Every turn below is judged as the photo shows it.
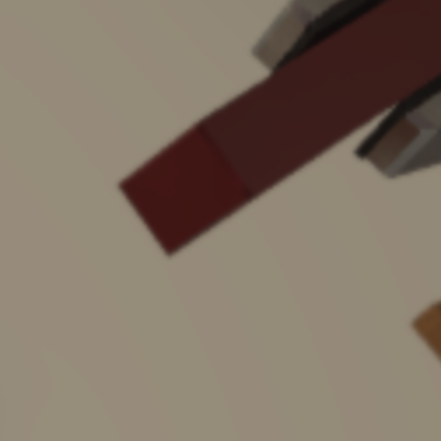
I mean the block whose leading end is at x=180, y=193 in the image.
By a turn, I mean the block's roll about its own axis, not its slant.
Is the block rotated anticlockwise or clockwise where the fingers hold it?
Clockwise
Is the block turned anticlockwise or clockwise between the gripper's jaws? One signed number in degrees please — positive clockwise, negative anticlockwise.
12
